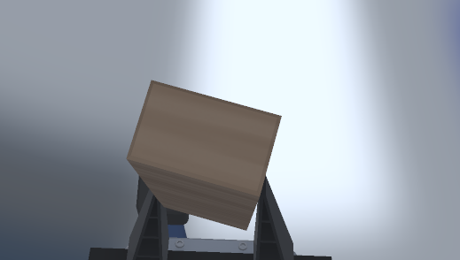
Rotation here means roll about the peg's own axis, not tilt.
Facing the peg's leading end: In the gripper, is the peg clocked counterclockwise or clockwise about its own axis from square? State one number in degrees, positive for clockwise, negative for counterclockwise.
14
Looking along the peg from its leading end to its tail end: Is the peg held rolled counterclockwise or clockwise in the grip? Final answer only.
Clockwise
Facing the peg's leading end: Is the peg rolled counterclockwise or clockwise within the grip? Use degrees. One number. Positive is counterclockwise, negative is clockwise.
-14
